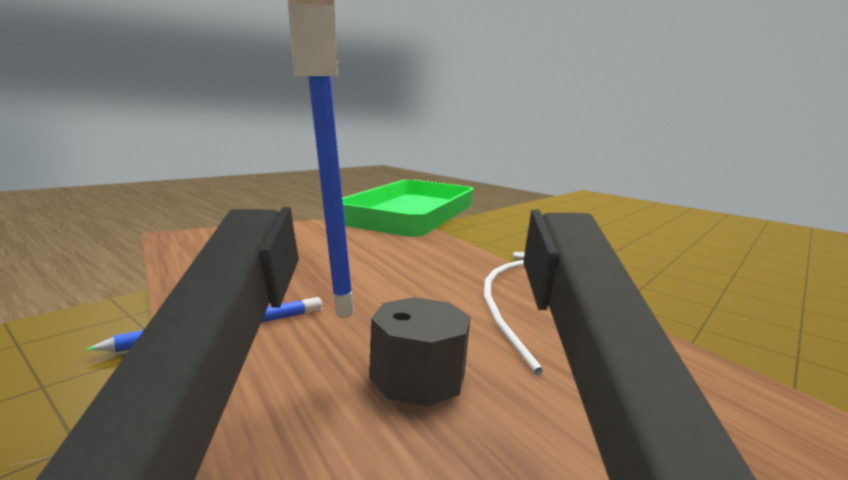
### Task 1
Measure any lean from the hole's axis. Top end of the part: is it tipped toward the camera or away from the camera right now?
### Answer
toward
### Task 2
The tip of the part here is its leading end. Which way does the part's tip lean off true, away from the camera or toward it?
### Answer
Away
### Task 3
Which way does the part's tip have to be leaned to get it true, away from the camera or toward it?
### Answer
Toward
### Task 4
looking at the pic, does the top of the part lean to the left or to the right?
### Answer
left
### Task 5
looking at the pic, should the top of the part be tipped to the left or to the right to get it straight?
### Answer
right
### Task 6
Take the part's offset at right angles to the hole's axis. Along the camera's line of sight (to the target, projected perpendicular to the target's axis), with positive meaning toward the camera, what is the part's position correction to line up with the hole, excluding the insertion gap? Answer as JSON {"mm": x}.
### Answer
{"mm": -4.3}
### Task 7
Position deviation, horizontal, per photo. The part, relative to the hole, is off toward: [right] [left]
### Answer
Left
